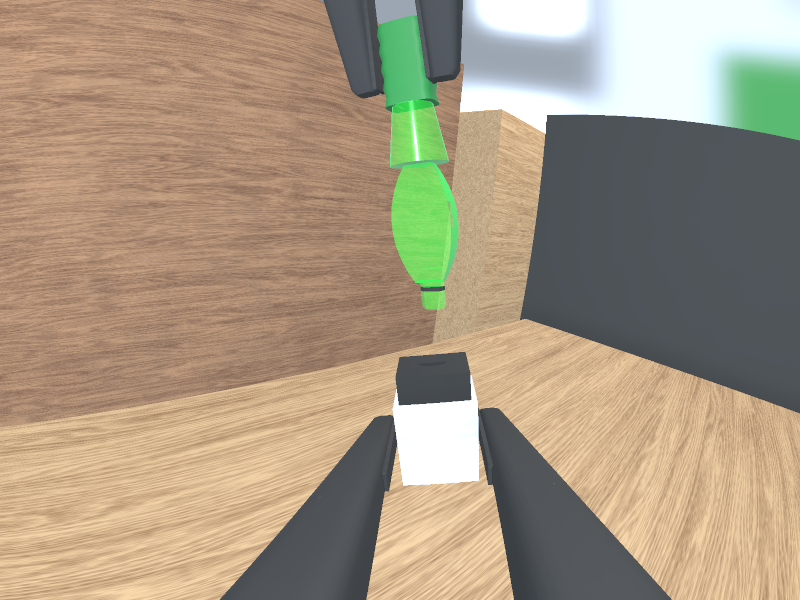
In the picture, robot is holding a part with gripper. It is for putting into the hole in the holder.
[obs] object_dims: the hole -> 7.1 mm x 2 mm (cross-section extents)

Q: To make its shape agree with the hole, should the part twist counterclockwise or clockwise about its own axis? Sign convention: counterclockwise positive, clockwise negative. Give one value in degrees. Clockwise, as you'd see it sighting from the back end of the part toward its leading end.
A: 18
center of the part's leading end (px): [433, 308]
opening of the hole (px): [432, 364]
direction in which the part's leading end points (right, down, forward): [0.11, 0.97, 0.23]
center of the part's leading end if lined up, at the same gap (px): [427, 308]
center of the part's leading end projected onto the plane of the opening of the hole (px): [438, 365]
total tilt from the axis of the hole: 0 deg
